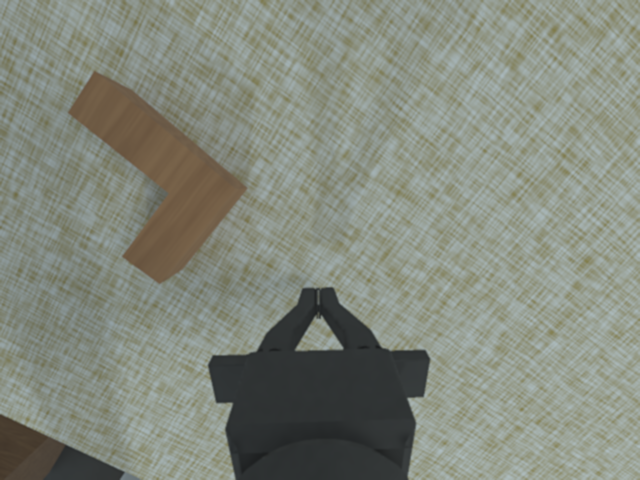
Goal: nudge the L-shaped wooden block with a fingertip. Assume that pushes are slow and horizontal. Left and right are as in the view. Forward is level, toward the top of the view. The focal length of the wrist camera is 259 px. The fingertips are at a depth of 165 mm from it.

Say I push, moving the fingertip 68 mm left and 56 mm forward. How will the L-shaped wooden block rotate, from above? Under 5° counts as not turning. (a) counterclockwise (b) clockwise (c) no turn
c

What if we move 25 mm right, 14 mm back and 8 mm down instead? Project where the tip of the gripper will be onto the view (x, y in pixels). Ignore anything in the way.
(355, 308)

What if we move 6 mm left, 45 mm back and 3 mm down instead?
(310, 354)

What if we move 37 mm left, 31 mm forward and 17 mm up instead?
(251, 254)

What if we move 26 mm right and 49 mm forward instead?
(362, 218)
